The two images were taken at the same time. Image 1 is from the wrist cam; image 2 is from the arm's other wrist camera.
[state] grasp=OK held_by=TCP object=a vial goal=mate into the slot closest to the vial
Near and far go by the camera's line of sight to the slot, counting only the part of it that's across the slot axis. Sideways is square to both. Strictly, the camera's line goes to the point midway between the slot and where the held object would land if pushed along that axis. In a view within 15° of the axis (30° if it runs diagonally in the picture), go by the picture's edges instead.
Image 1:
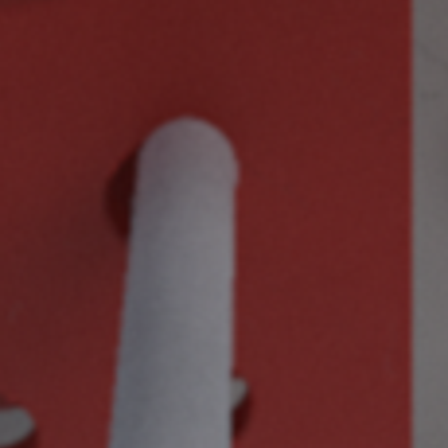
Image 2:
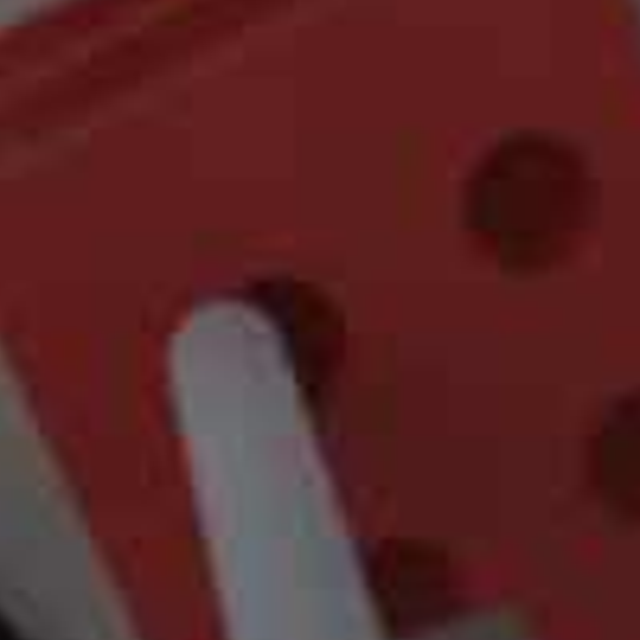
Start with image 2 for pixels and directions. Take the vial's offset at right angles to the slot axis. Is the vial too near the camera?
Yes
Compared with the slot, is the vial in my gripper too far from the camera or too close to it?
It's too close to the camera.
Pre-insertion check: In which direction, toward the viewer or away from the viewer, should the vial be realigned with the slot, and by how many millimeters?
Away from the viewer, 1.8 mm
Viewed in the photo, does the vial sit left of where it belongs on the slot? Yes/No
Yes
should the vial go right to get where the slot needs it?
yes
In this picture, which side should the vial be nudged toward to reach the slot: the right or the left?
It should be nudged toward the right.
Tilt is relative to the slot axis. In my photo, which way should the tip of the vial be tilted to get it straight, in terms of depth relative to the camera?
Away from the camera
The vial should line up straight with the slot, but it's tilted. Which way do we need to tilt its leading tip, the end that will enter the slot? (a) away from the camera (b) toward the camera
a
